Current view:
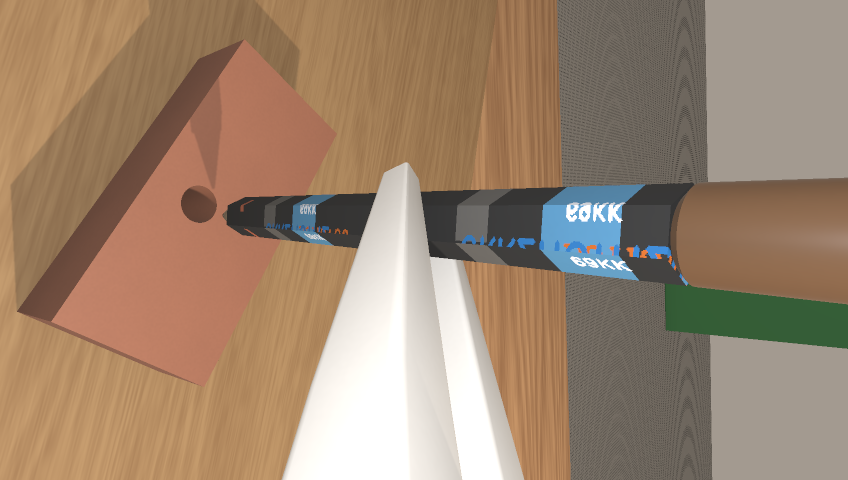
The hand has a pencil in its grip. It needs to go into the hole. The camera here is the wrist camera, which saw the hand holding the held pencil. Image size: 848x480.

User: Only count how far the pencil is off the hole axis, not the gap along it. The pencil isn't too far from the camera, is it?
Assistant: Yes, it is.

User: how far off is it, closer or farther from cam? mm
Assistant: farther, 3 mm

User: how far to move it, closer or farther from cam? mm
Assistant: closer, 3 mm

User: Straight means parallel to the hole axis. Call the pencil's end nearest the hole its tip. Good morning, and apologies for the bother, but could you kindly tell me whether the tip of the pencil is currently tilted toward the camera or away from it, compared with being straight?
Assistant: Away

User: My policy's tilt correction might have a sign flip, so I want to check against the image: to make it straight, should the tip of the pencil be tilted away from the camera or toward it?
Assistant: The tip should be tilted toward the camera.

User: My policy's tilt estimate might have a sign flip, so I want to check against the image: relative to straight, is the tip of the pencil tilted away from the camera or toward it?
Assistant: The tip is tilted away from the camera.

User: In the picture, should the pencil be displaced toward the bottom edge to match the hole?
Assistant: No

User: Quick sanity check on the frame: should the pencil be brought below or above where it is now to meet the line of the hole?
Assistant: Above

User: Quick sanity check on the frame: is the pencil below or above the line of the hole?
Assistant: Below

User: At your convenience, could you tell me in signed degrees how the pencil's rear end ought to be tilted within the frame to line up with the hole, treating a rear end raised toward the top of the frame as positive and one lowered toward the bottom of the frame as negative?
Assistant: +1.7°

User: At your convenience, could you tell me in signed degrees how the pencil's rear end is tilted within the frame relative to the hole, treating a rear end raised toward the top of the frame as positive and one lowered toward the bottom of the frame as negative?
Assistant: -1.7°
